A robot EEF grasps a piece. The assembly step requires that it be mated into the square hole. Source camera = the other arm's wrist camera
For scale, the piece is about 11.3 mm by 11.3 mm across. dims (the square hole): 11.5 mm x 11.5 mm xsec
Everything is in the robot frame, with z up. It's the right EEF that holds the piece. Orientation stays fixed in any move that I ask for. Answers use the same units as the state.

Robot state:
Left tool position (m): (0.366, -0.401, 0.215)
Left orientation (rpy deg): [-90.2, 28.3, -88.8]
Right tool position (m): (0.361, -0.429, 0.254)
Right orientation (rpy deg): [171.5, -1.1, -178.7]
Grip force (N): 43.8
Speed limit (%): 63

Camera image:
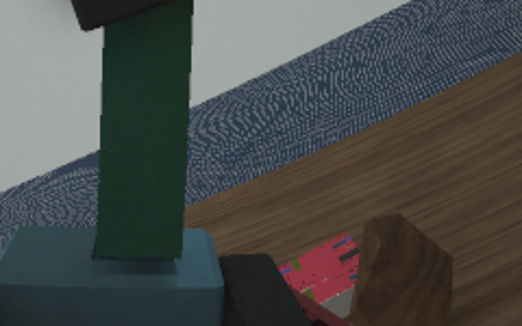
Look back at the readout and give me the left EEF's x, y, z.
(0.366, -0.401, 0.215)
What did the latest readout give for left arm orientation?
[-90.2, 28.3, -88.8]
